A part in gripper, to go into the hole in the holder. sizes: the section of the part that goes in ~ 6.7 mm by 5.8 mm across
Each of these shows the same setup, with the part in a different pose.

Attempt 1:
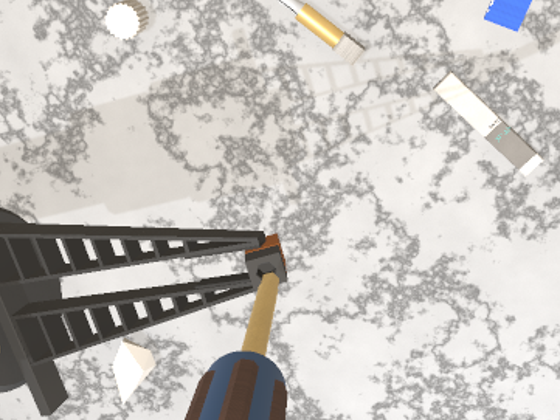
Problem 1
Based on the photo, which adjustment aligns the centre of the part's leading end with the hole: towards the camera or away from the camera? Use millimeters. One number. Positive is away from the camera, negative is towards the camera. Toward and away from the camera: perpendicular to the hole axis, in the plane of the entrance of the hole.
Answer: 0.0

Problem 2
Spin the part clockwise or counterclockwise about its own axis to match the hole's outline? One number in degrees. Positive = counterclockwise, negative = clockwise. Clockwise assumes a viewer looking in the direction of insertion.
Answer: 1.1

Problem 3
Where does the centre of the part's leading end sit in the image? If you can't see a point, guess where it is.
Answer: (270, 280)

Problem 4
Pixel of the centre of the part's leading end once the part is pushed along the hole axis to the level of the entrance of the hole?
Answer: (269, 271)

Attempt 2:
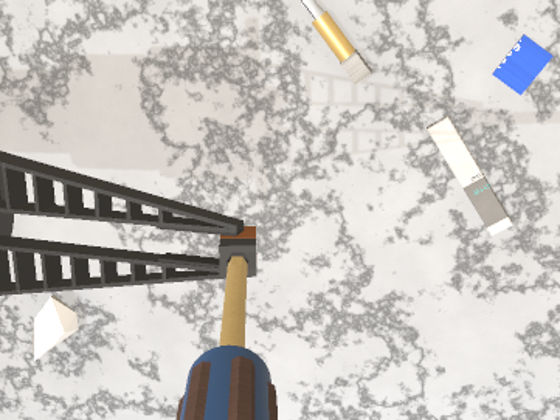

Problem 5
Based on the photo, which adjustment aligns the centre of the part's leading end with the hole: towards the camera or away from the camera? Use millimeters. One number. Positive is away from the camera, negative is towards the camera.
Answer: 0.0

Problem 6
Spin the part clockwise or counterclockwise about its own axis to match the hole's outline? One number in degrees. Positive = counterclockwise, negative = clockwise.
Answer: 0.0

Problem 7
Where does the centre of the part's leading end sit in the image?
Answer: (237, 263)

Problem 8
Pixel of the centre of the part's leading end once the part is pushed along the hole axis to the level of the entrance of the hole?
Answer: (237, 261)

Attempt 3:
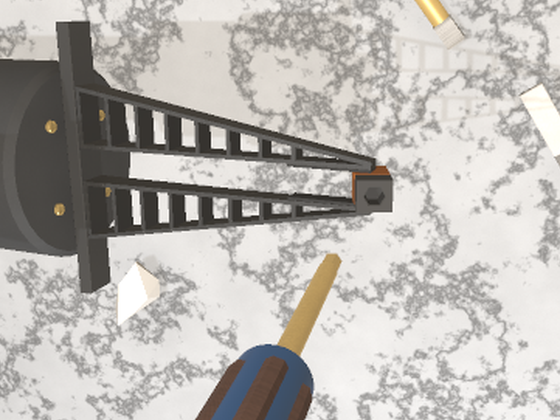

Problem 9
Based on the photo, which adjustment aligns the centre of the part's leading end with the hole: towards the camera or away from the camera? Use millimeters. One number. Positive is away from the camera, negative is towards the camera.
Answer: -15.7

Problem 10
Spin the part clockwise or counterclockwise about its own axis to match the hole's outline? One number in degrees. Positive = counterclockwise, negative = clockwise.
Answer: -4.5

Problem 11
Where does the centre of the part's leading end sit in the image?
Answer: (332, 260)

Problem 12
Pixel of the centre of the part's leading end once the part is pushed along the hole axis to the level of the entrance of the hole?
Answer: (331, 251)

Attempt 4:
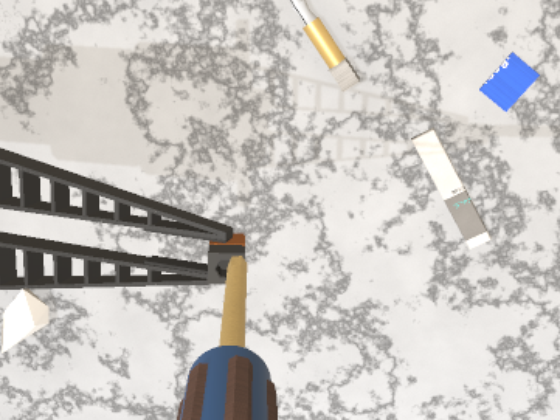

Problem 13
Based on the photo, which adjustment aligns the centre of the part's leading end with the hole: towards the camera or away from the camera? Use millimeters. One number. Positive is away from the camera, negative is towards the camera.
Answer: 2.1

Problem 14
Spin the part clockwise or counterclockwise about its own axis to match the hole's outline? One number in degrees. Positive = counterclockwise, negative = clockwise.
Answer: -7.2

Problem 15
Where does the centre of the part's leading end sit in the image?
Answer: (237, 263)

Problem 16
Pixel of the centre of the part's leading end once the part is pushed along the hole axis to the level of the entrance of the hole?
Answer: (237, 263)

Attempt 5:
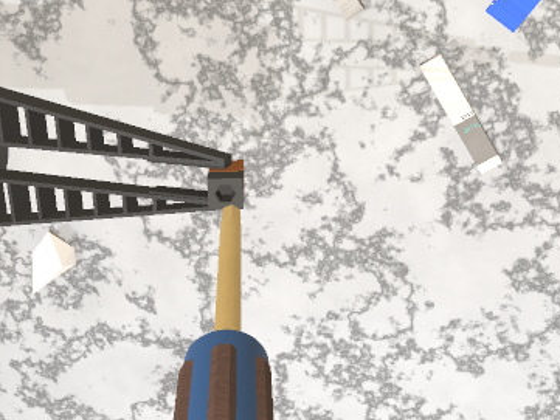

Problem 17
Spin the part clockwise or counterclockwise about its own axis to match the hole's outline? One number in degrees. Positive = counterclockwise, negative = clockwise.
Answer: -22.9

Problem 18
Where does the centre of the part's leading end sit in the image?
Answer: (231, 212)

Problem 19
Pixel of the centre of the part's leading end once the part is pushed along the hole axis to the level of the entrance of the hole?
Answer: (232, 194)

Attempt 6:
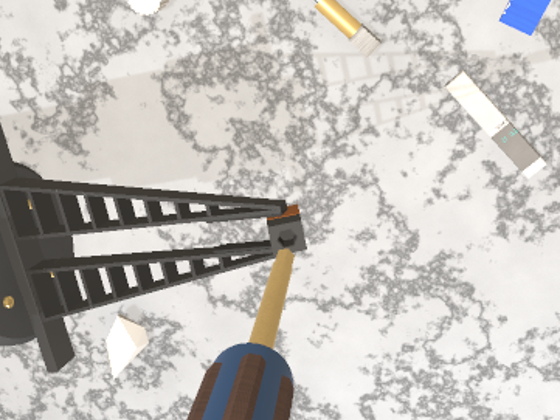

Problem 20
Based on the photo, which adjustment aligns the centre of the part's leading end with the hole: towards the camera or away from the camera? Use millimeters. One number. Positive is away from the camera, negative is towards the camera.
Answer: -0.2

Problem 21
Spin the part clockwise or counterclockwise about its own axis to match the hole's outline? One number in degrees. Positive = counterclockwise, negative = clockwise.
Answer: -0.3

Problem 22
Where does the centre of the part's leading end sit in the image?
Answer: (285, 256)

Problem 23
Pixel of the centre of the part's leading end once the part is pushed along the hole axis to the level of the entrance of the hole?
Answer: (283, 239)
